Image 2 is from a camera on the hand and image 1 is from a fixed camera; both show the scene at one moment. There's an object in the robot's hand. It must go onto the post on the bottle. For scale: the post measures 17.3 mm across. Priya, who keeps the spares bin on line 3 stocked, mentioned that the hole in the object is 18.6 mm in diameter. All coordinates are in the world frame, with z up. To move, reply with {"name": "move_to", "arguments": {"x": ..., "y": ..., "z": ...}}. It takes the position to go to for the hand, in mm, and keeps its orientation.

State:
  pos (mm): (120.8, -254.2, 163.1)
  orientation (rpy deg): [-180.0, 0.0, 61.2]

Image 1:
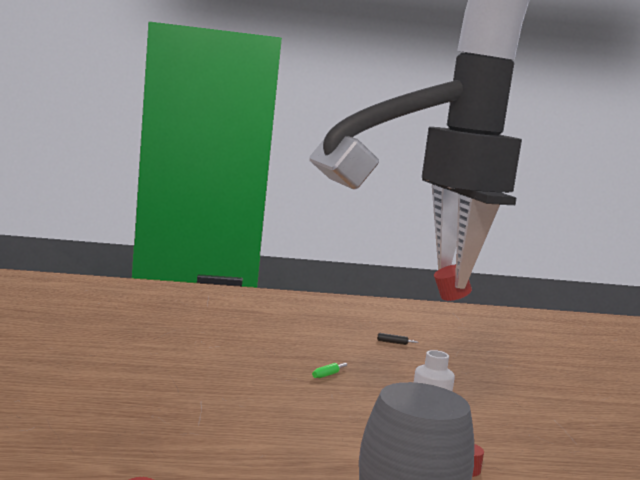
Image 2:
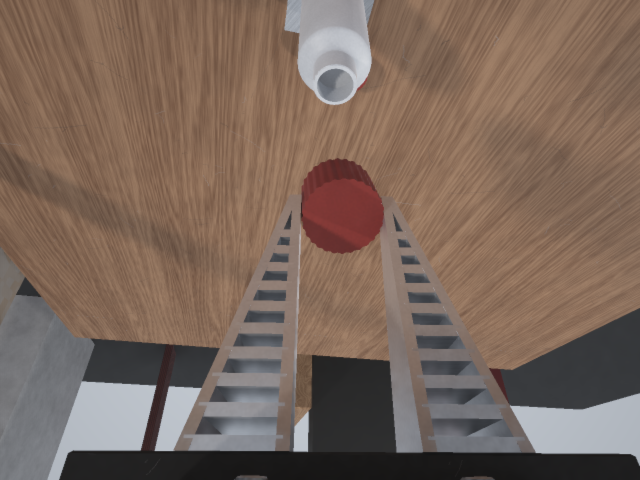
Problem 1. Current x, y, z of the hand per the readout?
(120.8, -254.2, 163.1)
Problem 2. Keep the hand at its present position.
{"name": "move_to", "arguments": {"x": 120.8, "y": -254.2, "z": 163.1}}
